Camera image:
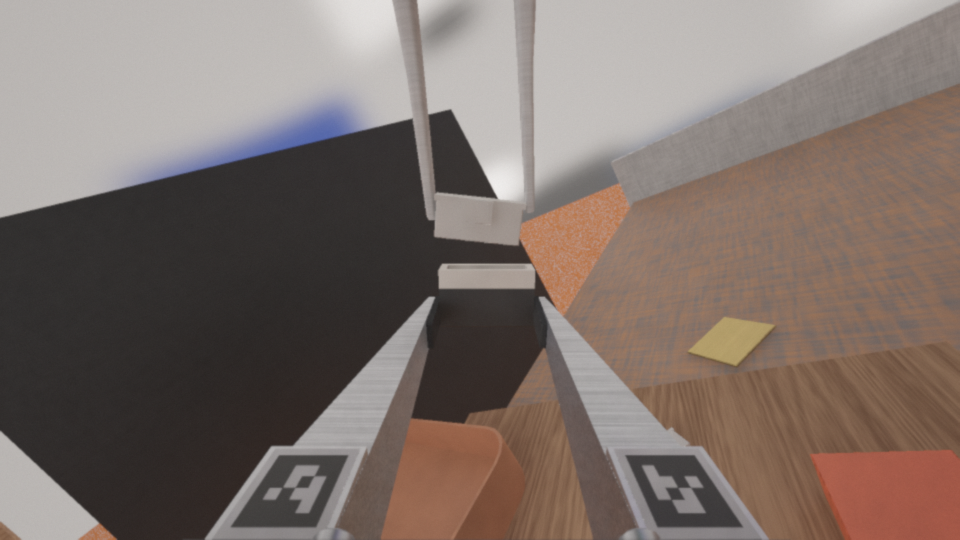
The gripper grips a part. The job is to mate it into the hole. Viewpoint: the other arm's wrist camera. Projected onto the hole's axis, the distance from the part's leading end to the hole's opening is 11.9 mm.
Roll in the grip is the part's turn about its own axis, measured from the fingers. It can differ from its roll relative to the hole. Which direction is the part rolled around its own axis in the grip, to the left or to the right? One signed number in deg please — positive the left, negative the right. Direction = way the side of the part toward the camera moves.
0
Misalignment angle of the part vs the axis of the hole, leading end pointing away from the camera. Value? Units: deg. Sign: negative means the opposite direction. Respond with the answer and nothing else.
6
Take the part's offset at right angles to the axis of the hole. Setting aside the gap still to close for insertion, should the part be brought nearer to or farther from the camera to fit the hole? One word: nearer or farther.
farther
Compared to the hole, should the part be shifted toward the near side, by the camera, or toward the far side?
Toward the far side, 4.5 mm.
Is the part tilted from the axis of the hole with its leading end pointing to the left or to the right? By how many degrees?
6° left
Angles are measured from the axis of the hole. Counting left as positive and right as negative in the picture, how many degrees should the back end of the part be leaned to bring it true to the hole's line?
6°
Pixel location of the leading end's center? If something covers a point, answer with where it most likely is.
[476, 239]
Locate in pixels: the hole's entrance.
[486, 266]
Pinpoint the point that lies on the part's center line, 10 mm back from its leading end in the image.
[479, 214]
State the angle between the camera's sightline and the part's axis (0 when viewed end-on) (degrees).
77
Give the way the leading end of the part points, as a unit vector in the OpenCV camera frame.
[-0.10, 0.94, 0.32]
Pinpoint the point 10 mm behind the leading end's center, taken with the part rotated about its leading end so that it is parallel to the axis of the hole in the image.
[476, 213]
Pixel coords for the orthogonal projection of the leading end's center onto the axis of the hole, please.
[486, 238]
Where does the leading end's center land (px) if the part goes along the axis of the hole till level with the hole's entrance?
[477, 269]
